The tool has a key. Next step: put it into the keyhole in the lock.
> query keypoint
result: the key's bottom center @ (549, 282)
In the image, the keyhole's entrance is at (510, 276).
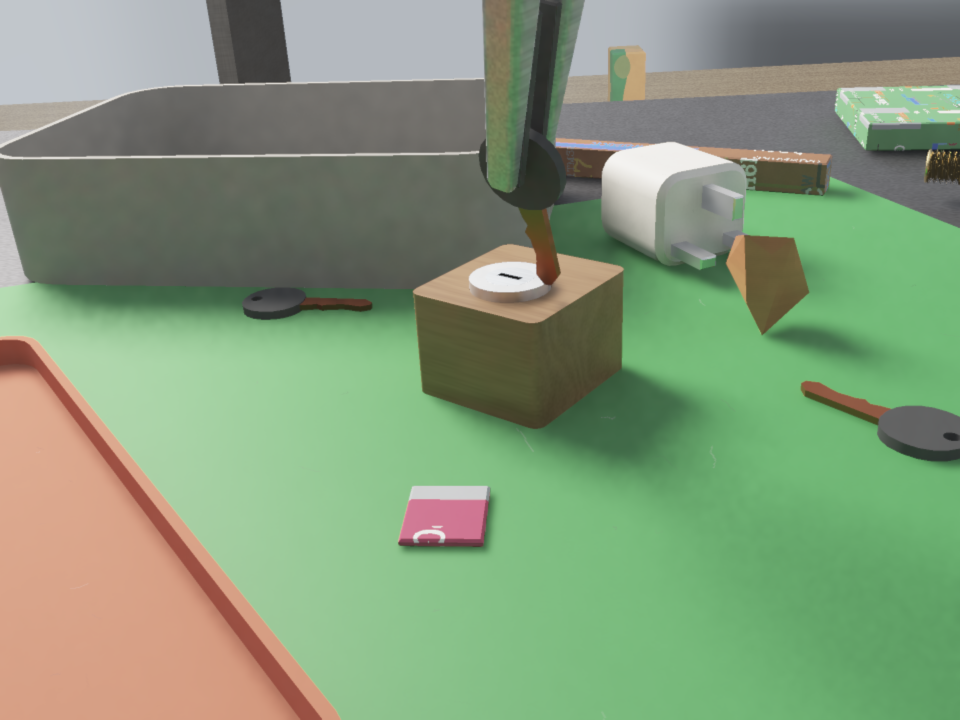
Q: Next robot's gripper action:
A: Swing the key's rear end 10 deg right and 17 deg away from the camera, pivoting on its bottom. Roll it 5 deg clockwise, as seen from its rear end. Shift the key 1.01 cm left and 0.89 cm away from the camera. Then push it straight in.
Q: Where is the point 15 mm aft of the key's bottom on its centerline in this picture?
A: (538, 235)
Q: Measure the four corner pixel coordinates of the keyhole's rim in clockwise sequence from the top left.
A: (496, 275), (501, 272), (523, 277), (518, 280)
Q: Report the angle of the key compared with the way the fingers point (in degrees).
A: 18
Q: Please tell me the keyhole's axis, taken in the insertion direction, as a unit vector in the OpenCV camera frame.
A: [0.05, 0.90, 0.44]
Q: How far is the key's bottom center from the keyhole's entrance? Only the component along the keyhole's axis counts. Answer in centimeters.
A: 0.14 cm
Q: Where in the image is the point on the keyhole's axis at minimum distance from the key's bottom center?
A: (509, 271)
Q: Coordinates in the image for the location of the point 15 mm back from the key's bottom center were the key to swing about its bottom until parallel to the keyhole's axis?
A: (548, 226)
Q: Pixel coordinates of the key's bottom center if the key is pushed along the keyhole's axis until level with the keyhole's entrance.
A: (549, 287)
